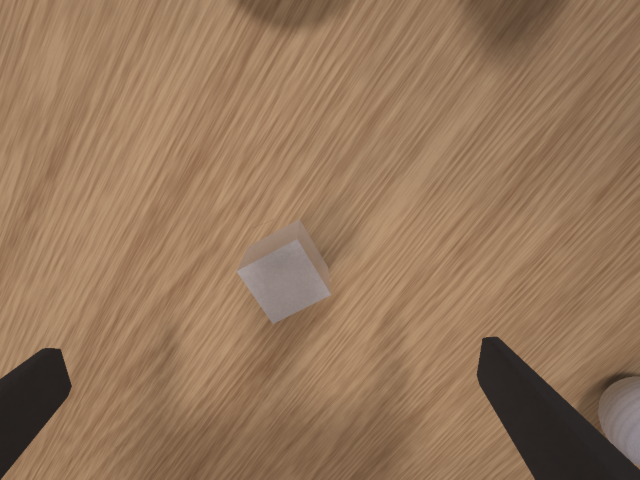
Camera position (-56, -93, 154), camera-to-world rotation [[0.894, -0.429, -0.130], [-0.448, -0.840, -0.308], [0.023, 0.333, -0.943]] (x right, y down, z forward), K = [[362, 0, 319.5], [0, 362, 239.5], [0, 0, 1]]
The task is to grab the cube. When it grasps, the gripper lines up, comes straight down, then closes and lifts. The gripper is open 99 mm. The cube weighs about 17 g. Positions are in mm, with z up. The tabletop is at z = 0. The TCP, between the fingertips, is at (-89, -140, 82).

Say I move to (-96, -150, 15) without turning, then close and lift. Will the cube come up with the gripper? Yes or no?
Yes

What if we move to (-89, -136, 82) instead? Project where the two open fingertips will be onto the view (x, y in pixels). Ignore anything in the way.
(55, 356) and (474, 345)

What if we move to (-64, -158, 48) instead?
(227, 311) and (523, 304)

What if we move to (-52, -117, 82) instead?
(140, 218) and (615, 209)

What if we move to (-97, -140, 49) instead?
(112, 310) and (414, 302)

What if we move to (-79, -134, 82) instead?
(83, 331) and (511, 321)

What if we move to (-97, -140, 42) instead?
(122, 299) and (407, 292)
